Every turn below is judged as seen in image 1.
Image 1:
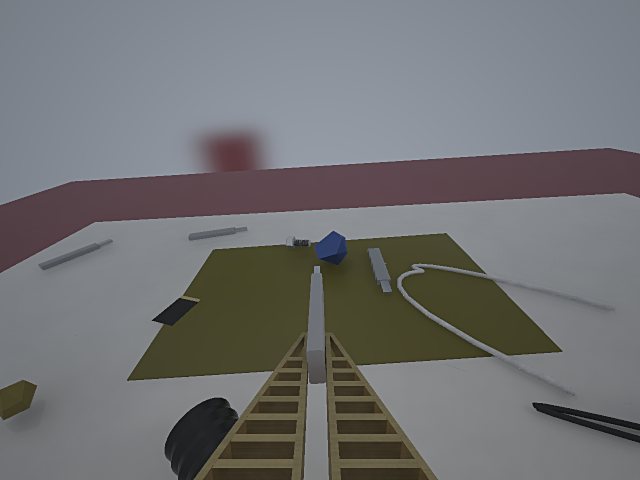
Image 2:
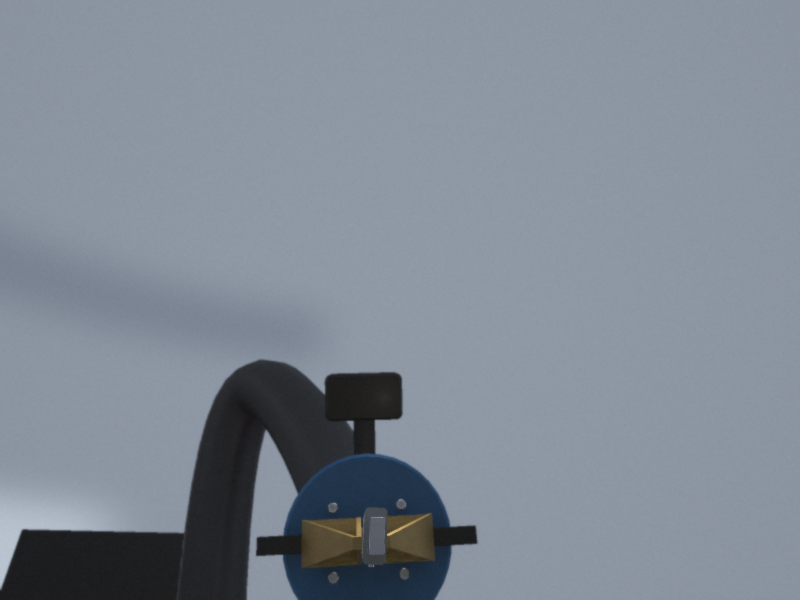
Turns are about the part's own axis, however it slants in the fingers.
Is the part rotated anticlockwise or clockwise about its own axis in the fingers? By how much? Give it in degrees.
5 deg anticlockwise
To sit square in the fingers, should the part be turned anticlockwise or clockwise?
Clockwise
